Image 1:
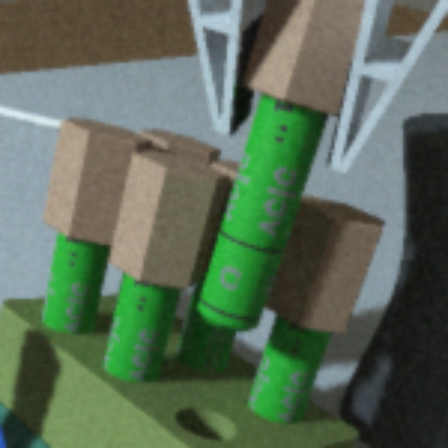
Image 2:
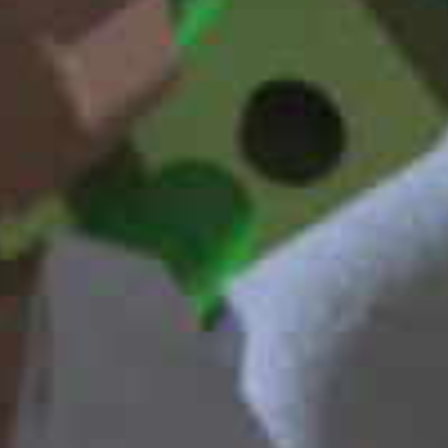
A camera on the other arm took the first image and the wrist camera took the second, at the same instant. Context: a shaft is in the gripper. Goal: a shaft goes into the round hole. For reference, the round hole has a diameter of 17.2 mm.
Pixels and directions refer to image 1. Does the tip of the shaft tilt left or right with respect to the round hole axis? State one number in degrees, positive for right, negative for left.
-1
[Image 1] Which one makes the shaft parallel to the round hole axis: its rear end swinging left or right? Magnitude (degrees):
Left, 1°
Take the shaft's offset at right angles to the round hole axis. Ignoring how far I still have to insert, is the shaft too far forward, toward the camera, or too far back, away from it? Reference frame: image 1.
It's too far back.
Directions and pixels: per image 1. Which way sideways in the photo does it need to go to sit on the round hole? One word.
right
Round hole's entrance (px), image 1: [205, 423]
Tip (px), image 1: [226, 321]
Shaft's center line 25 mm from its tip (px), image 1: [255, 229]
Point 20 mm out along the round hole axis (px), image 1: [226, 356]
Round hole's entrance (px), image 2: [289, 133]
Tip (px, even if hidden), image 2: [201, 211]
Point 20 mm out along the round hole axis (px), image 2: [249, 183]
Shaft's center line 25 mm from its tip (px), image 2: [136, 288]
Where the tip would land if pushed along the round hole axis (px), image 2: [260, 140]
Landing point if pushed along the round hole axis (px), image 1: [199, 414]
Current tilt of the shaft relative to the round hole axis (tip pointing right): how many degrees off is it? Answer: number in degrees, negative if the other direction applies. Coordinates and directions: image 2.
0
